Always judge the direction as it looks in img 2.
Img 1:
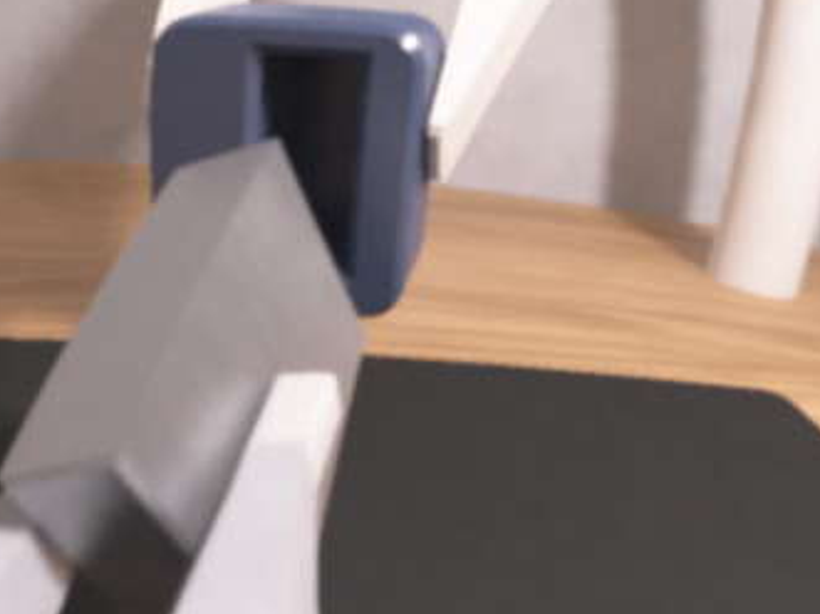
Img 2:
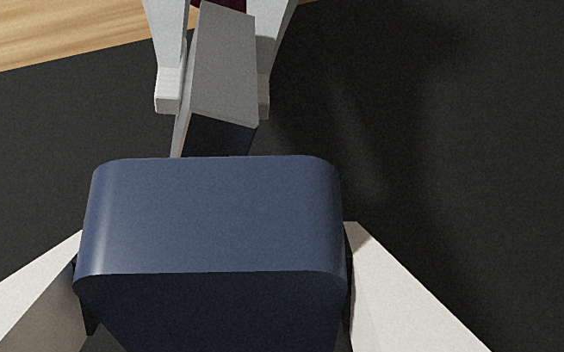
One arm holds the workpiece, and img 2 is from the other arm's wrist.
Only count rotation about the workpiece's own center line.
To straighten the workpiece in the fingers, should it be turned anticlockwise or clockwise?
anticlockwise
